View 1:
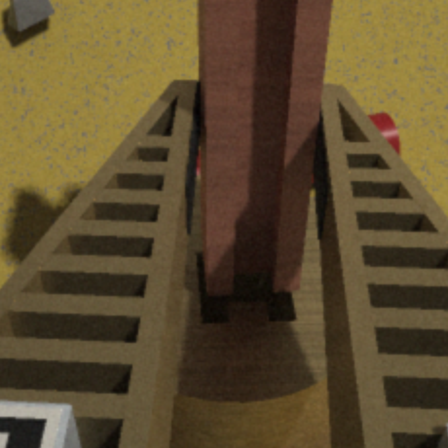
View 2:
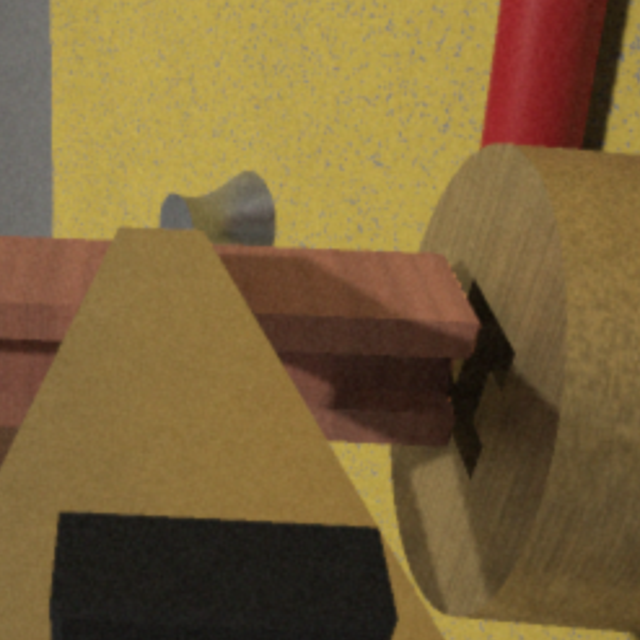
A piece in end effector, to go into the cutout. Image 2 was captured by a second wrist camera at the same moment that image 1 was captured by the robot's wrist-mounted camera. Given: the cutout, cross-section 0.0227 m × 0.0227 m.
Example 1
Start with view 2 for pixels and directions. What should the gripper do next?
Tilt the piece's rear end 2.3 degrees up in the image, pivoting on its tip. Move the piece 4.1 mm down in the image and 4.3 mm towards the camera. Then guide it straight in.

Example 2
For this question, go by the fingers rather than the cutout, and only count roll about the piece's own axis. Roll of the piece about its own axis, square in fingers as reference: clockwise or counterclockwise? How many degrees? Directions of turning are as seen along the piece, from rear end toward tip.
Counterclockwise, 7.5 degrees
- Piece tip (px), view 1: (248, 259)
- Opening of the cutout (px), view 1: (244, 284)
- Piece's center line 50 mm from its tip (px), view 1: (255, 99)
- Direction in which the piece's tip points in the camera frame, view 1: [0.01, 0.75, 0.66]
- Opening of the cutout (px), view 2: (472, 377)
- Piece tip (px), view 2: (447, 348)
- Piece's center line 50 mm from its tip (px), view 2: (129, 334)
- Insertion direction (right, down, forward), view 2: [1.00, 0.09, -0.02]
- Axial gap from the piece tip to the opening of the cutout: 2.7 mm
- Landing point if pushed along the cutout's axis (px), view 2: (465, 350)
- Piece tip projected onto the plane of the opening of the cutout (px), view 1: (247, 267)

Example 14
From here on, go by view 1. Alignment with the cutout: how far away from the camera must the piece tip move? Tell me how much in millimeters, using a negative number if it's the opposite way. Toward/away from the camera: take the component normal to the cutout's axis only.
-5.9

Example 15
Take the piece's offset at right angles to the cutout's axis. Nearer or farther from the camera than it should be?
farther
